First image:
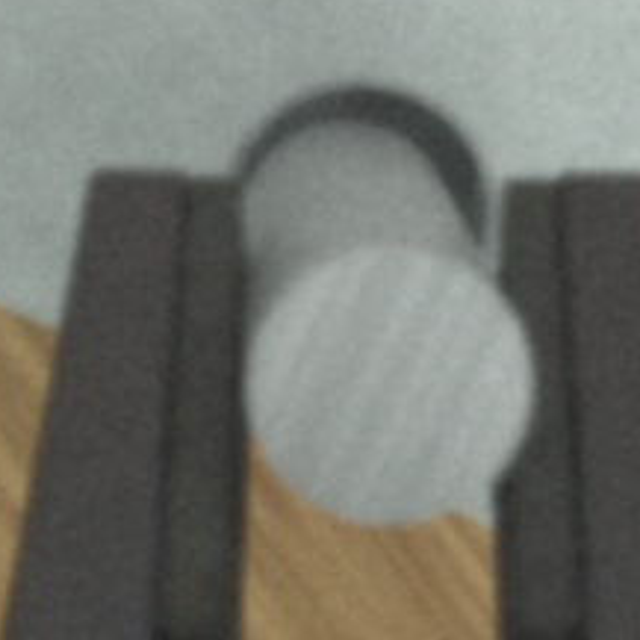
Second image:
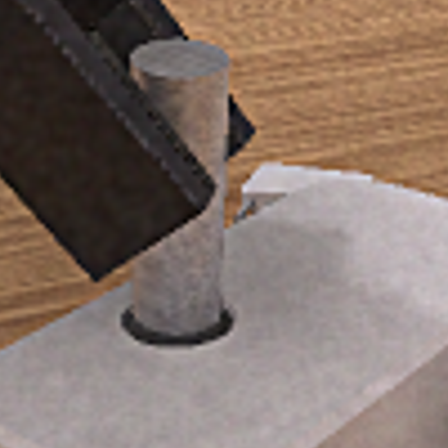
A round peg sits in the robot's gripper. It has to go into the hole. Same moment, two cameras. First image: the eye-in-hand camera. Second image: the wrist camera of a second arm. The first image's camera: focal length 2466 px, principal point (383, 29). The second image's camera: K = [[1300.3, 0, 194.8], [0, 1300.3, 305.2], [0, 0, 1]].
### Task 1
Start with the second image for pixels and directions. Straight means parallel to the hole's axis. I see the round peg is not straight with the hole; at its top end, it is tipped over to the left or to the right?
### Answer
It is tipped to the right.

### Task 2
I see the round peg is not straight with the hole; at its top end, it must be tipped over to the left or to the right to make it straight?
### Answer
It must be tipped to the left.

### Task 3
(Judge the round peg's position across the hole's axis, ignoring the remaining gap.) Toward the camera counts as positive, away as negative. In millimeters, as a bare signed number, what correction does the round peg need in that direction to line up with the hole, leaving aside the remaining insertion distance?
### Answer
0.9

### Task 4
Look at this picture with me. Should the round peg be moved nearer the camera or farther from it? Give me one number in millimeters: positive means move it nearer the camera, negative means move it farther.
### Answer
+0.9 mm

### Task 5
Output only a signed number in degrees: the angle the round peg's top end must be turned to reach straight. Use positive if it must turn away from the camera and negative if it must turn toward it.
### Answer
5

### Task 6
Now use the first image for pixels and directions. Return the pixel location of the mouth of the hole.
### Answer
(360, 214)

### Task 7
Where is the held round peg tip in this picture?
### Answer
(345, 225)

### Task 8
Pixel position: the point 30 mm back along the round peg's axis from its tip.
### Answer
(382, 358)

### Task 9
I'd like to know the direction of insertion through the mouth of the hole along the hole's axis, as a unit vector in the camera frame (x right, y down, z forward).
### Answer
[0.00, -0.18, 0.98]

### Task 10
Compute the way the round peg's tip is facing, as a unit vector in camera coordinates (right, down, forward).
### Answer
[-0.07, -0.11, 0.99]

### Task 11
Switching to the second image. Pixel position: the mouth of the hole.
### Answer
(178, 317)

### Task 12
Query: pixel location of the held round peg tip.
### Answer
(176, 309)

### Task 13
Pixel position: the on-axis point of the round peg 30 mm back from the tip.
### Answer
(179, 96)

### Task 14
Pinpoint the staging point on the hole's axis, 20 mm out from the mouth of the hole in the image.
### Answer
(172, 175)

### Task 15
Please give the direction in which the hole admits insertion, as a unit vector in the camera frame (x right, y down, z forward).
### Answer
[0.03, 0.88, 0.48]

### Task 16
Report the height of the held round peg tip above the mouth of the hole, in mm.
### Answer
0.7 mm

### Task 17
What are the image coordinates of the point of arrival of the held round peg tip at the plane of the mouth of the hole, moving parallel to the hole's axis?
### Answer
(177, 314)

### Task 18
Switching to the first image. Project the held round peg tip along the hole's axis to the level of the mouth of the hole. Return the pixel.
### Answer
(345, 222)

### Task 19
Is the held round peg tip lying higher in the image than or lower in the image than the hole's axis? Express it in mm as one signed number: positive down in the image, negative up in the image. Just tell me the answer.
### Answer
0.5

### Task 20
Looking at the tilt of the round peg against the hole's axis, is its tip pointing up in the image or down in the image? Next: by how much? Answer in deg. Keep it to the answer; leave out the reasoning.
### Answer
down, 4°
